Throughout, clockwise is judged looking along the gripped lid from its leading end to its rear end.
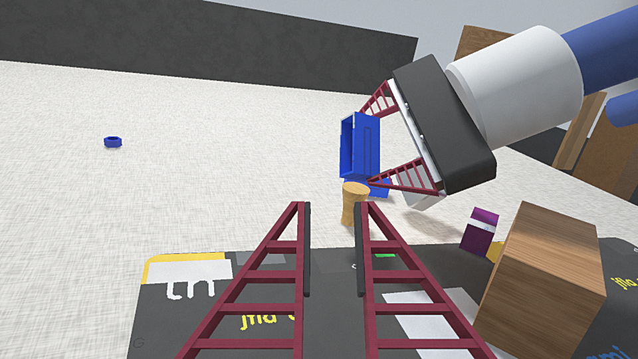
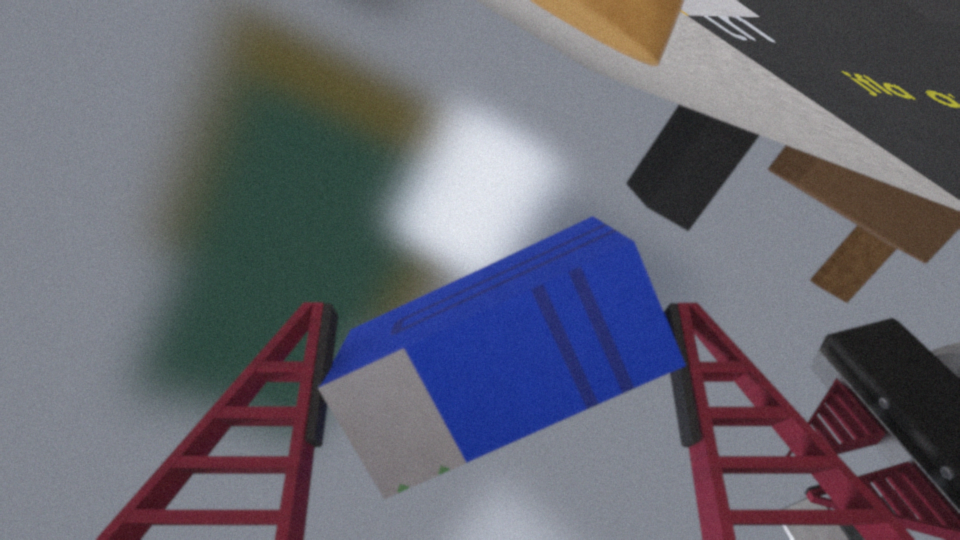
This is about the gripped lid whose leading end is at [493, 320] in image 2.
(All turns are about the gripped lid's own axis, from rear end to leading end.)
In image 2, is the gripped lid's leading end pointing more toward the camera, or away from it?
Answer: Away

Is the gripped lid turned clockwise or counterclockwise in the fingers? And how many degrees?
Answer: 25.4° clockwise

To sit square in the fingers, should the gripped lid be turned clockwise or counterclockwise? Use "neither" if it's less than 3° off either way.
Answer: Counterclockwise

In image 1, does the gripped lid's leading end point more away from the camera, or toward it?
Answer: Toward
